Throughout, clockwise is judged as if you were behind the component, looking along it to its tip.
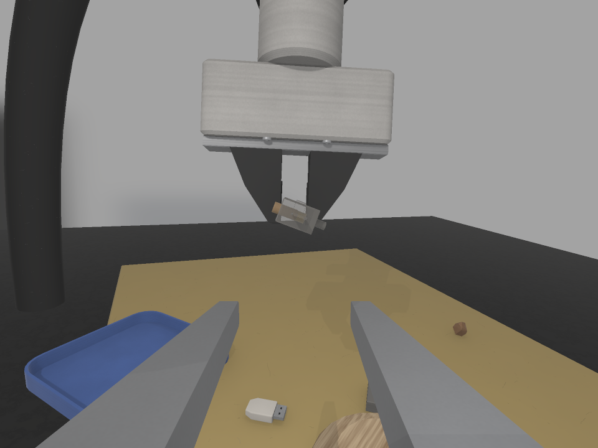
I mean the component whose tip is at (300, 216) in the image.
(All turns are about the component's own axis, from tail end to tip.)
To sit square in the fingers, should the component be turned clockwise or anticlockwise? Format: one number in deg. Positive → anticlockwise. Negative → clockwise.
-19
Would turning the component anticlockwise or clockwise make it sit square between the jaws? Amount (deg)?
clockwise, 19°
